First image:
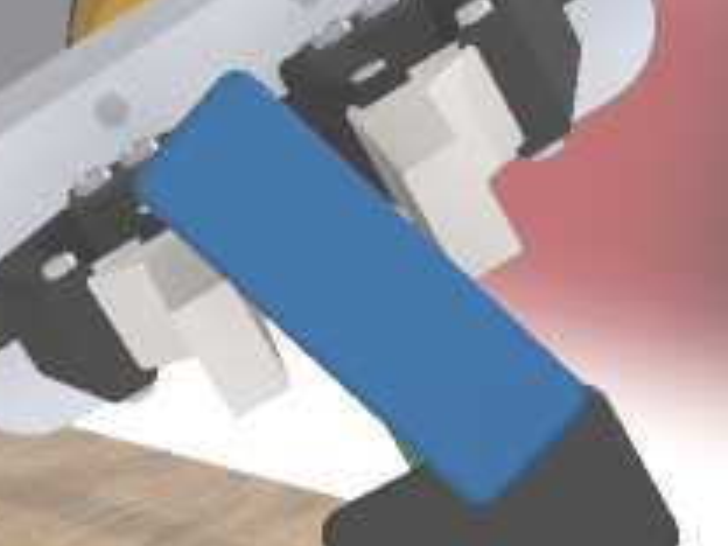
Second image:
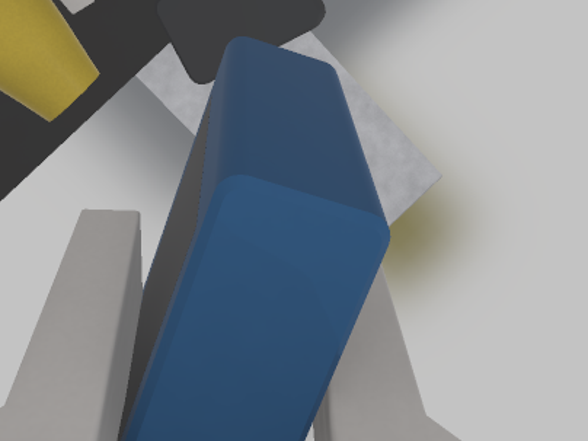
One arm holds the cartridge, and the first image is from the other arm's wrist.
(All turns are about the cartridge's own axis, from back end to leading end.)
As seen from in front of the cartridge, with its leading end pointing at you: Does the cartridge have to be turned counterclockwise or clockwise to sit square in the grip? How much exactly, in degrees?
17° clockwise
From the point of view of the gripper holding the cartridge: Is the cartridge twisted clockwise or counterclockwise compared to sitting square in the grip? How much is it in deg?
17° clockwise
